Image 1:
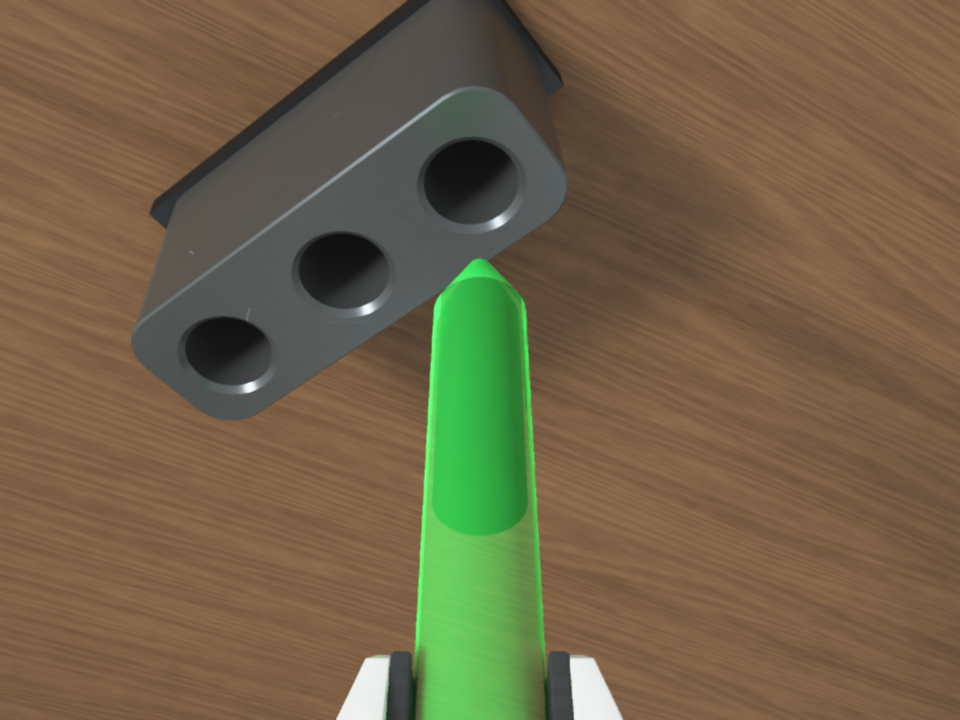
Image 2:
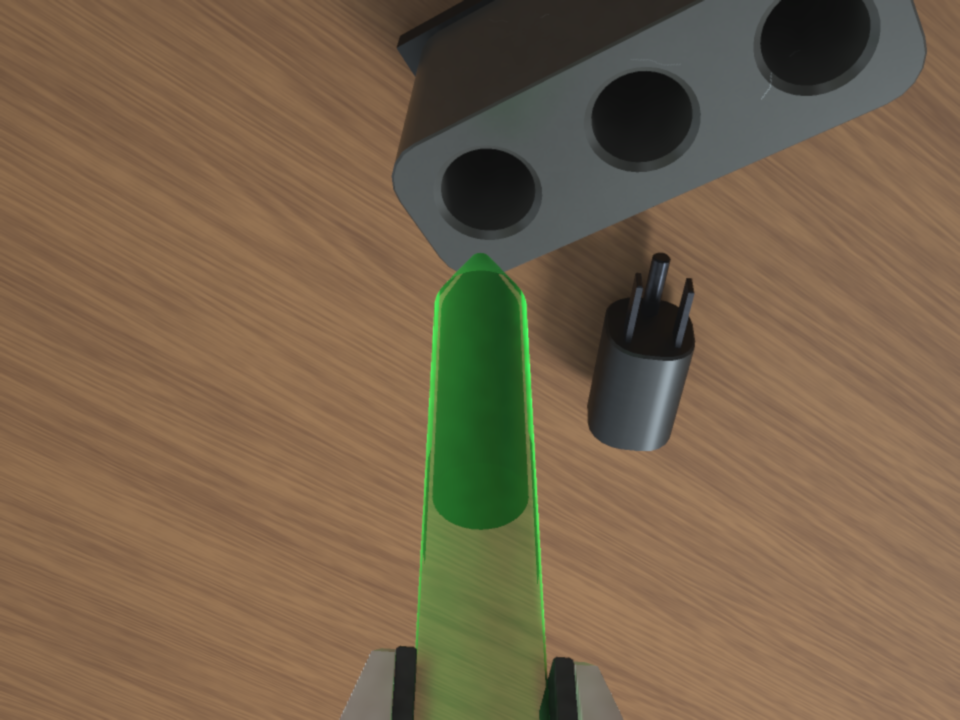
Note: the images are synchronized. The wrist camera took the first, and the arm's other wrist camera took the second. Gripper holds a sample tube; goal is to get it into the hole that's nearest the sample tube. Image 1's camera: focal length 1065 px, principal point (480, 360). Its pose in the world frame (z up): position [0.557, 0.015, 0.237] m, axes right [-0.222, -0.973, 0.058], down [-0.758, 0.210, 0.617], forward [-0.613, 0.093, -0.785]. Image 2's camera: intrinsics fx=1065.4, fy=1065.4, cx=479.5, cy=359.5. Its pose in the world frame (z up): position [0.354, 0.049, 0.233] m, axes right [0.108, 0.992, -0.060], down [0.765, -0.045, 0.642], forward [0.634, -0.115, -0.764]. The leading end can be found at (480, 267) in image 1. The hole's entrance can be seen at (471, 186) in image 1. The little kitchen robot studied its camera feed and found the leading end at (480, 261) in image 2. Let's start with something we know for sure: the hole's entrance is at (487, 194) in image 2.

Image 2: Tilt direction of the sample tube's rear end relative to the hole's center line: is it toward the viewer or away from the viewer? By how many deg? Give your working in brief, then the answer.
Leading end at (480, 261)
50 mm back along its center line: (480, 470)
If it were straight, that would be at (458, 473)
The difference has a component of 4.6 px toward the viewer
At about 5.17 px/mm, that's 4.6 / 5.17 = 0.9 mm
Its rear end leans asin(0.9 / 50) = 1° that way, so its leading end points away from the viewer
So: toward, 1 degree
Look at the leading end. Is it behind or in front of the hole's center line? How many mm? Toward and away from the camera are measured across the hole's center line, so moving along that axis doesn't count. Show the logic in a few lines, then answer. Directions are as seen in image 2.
Image 2: leading end at (480, 261), hole at (487, 194)
Image 1: leading end at (480, 267), hole at (471, 186)
Let g be the gap along the axis, d the offset away from image 2's camera, and s the offset to the right in image 2
s ≈ 0.0 mm
In image 2 it looks 11.5 mm out along the axis: 0.52 g + 0.85 d = 11.5
In image 1 it looks 13.8 mm out along the axis: 0.49 g - 0.87 d - 0.05 s = 13.8
Solving: g = 25.0 mm, d = -1.8 mm
So: in front, 1.8 mm
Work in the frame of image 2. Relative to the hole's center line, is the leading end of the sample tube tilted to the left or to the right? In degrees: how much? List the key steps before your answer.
Leading end at (480, 261)
50 mm back along its center line: (480, 470)
If it were straight, that would be at (458, 473)
The difference has a component of 21.8 px to the right
At about 7.42 px/mm, that's 21.8 / 7.42 = 2.9 mm
Its rear end leans asin(2.9 / 50) = 3° that way, so its leading end points to the left
So: left, 3 degrees
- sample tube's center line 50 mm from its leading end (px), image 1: (480, 477)
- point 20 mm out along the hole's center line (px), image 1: (477, 243)
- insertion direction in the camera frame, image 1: [-0.06, -0.62, 0.78]
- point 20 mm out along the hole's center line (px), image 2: (481, 253)
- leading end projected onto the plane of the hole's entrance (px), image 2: (488, 185)
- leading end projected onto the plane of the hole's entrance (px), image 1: (472, 195)
